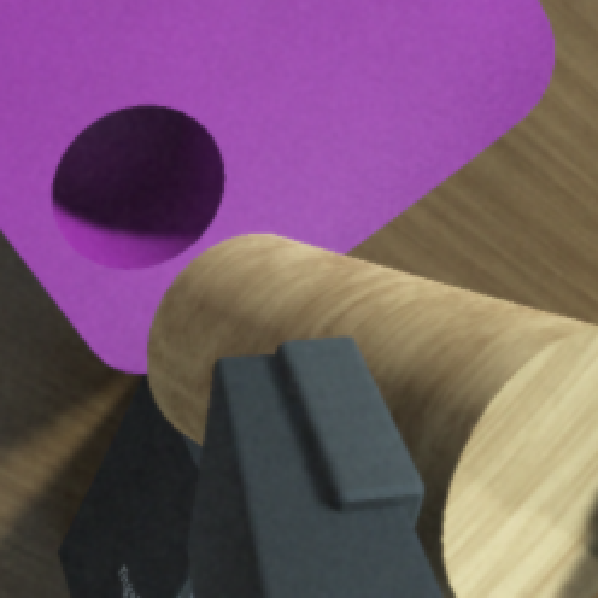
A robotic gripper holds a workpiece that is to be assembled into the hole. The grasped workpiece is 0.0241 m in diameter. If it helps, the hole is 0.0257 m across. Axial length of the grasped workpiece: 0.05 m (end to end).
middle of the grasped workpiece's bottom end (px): (247,341)
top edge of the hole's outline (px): (143,105)
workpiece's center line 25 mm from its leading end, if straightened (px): (331,469)
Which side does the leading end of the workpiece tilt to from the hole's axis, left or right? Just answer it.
left
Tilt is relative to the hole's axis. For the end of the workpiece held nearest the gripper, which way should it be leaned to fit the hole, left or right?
left
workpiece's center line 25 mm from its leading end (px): (380,402)
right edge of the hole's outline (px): (224,183)
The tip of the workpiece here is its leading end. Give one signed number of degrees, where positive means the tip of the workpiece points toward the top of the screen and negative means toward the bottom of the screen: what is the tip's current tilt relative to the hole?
-14
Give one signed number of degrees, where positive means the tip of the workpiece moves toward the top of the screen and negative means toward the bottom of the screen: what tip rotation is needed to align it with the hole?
14
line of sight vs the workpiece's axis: 33 degrees
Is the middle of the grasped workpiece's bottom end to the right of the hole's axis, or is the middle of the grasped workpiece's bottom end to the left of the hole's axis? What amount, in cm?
0.01 cm right
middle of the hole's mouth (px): (139,189)
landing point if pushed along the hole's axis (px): (140,179)
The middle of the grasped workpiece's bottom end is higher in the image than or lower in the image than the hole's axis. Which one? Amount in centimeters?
0.16 cm higher
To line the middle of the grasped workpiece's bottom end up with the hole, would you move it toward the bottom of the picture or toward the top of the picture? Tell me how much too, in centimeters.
0.16 cm down
